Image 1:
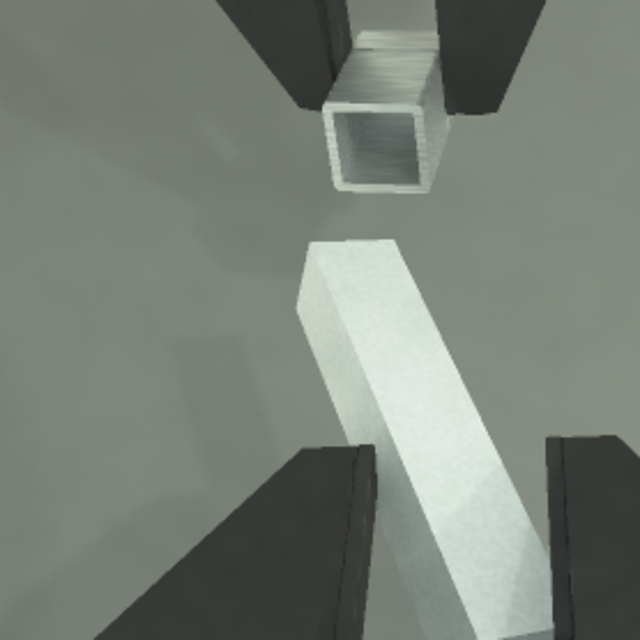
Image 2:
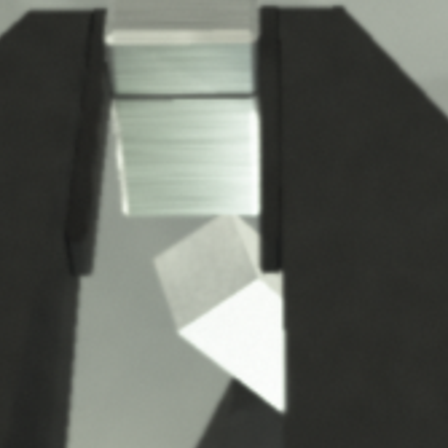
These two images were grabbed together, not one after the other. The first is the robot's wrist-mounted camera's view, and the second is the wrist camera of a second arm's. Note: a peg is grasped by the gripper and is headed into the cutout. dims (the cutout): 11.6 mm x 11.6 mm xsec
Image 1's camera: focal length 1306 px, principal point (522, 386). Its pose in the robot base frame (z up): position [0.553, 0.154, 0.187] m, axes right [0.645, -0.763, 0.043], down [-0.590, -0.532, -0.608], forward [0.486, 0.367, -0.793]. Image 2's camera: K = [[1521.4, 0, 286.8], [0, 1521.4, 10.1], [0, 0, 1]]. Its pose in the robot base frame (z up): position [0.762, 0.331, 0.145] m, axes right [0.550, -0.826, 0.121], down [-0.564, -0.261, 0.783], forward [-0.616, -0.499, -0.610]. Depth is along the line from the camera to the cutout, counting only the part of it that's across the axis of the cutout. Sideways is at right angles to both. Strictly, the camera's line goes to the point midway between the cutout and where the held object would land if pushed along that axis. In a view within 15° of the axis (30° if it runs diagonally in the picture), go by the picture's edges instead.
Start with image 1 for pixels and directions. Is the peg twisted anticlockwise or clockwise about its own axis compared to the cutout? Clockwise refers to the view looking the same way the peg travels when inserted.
clockwise
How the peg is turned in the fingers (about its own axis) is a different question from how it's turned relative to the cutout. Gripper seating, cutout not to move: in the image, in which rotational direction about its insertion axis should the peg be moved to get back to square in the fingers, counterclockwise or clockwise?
Counterclockwise
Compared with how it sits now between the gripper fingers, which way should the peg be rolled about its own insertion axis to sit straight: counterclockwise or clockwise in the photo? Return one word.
counterclockwise
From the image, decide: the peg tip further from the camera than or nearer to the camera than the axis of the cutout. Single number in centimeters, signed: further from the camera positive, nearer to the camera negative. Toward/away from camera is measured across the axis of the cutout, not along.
0.51
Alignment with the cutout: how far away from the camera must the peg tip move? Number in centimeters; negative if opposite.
-0.51
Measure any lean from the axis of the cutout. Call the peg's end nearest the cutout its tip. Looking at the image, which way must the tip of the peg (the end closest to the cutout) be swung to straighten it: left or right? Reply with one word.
right
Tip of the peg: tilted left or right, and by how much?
Left by 29.9°
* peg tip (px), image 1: (344, 274)
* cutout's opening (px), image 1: (377, 149)
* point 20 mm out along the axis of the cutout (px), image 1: (345, 225)
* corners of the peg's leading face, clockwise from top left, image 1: (309, 242), (393, 239), (376, 304), (296, 309)
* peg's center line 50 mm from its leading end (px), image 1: (477, 578)
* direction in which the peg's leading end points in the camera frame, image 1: [-0.37, -0.71, 0.60]
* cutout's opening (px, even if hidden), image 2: (195, 164)
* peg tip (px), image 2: (204, 269)
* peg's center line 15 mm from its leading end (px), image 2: (266, 321)
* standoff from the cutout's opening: 2.31 cm
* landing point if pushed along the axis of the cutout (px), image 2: (195, 128)
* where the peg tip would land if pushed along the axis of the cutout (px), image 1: (380, 182)
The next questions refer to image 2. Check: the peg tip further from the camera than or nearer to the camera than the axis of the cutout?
further
